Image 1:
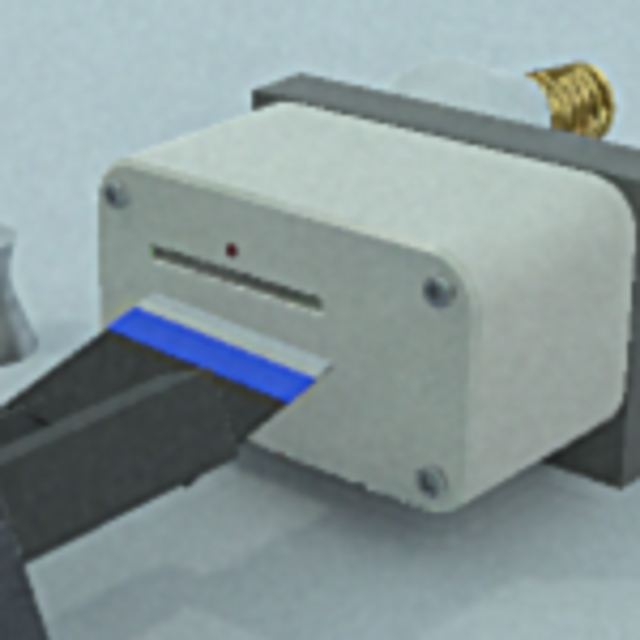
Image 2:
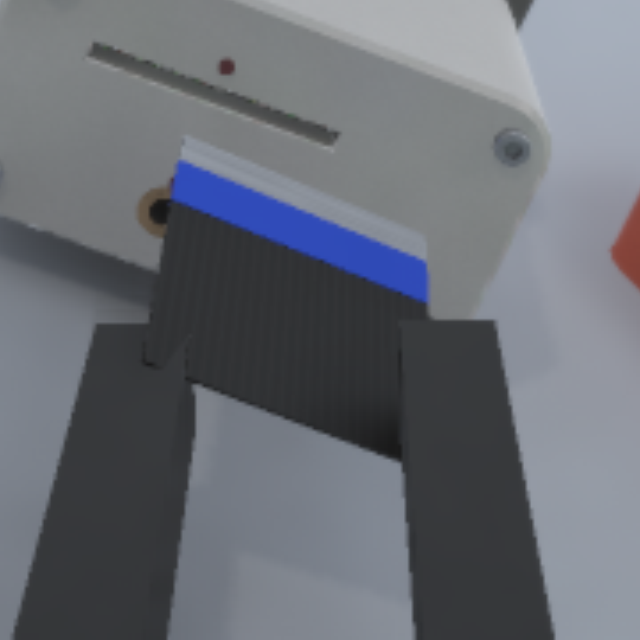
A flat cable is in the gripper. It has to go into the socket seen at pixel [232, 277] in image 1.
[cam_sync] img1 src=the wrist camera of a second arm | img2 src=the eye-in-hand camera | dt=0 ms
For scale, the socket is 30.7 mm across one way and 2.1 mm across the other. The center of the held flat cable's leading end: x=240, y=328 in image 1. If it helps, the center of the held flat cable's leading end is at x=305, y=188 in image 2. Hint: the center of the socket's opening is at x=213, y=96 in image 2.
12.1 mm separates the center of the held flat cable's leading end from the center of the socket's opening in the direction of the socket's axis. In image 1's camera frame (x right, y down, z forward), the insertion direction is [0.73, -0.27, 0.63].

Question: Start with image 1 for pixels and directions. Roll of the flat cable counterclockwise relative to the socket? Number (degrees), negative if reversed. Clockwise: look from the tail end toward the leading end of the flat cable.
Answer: -5

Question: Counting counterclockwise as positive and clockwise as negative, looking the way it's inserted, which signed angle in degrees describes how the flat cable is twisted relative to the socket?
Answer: -5°

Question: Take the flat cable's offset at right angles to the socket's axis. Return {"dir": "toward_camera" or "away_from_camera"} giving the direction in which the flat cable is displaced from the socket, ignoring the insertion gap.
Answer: {"dir": "toward_camera"}

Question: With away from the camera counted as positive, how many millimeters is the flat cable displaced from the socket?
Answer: -9.8 mm

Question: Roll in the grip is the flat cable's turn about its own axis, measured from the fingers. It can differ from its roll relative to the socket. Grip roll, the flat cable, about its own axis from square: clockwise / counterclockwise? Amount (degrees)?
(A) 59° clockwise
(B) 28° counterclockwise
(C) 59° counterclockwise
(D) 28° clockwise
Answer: D

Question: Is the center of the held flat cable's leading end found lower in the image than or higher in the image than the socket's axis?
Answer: Lower

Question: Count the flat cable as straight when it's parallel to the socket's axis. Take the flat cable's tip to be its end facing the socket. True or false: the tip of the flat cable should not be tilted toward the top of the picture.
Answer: True

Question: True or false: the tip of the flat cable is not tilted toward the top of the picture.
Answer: False
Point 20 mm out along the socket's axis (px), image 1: x=133, y=320
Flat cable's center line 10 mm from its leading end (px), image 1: x=193, y=365
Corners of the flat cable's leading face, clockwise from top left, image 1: x=156, y=293, x=330, y=361, x=330, y=365, x=156, y=298
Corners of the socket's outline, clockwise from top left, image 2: x=93, y=42, x=339, y=134, x=332, y=149, x=87, y=57
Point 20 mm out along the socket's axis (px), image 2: x=198, y=185
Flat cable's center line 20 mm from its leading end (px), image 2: x=297, y=330
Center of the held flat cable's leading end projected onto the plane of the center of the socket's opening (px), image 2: x=307, y=134
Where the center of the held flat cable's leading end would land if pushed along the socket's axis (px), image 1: x=299, y=302
